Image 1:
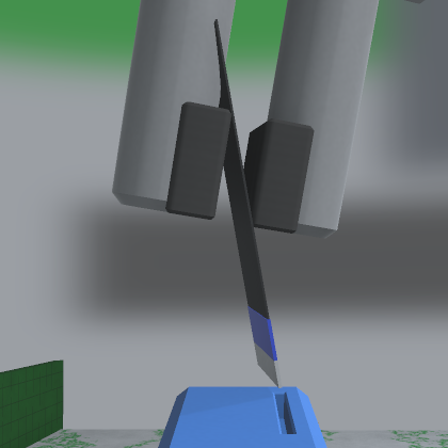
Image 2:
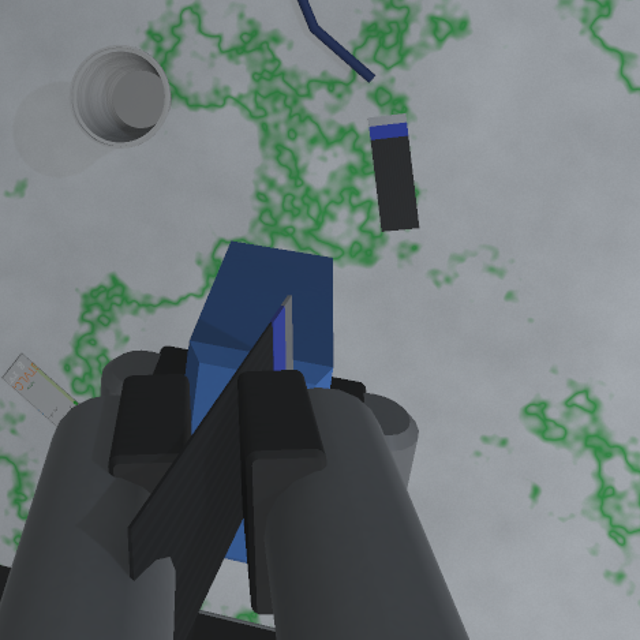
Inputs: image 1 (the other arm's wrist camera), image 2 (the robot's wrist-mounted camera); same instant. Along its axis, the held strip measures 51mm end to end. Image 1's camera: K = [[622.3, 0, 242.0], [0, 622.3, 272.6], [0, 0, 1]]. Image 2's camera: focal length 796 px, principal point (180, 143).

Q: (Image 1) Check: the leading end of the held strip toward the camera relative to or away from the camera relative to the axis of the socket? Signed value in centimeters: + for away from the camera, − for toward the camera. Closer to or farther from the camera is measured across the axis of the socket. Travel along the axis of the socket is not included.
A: 1.5
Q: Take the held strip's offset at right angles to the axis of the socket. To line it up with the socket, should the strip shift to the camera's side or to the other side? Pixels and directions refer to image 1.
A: the camera's side
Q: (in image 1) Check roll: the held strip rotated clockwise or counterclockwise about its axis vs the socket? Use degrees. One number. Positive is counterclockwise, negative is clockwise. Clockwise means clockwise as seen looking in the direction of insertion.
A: 9
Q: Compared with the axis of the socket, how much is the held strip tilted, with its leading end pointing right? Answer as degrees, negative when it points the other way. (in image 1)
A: 10
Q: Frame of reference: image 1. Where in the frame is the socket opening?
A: (283, 410)
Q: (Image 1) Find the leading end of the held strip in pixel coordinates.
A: (269, 375)
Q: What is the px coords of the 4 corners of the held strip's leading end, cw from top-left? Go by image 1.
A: (258, 364), (260, 364), (282, 387), (278, 388)
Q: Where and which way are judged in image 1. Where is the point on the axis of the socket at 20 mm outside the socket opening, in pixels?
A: (284, 257)
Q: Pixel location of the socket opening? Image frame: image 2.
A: (284, 456)
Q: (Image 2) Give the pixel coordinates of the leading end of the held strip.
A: (291, 354)
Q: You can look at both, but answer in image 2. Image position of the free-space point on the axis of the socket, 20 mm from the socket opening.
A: (274, 554)
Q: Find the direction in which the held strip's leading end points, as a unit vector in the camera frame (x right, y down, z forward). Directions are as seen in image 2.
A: [0.35, -0.15, 0.92]
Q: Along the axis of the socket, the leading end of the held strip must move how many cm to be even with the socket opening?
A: 0.1 cm
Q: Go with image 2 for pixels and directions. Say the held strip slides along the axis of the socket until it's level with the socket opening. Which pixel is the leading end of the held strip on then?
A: (291, 352)
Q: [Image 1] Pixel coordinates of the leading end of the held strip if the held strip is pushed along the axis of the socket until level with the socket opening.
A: (269, 380)
